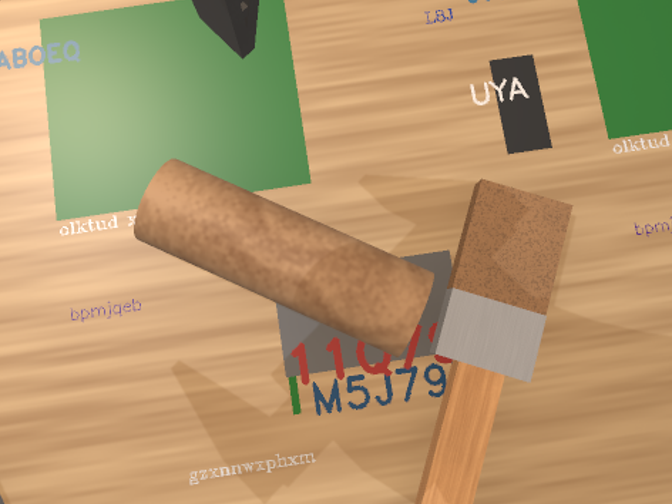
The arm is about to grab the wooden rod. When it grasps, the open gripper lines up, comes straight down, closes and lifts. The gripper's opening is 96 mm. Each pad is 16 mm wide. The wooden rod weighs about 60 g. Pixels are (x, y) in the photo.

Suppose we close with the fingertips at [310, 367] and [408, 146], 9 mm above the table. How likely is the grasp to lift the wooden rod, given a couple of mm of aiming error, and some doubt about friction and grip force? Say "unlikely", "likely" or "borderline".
likely
